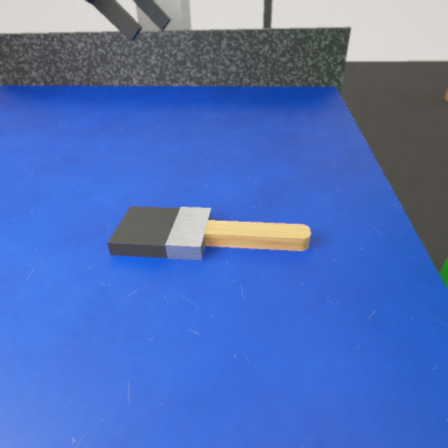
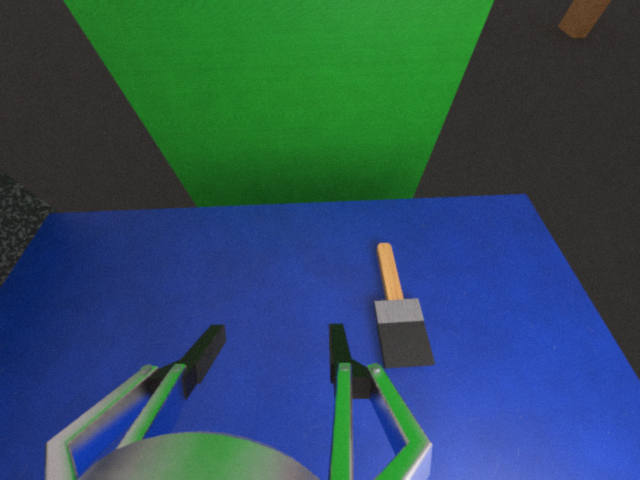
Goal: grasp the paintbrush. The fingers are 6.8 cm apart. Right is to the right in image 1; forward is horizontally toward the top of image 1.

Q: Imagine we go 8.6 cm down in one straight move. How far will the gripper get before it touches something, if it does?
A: All the way
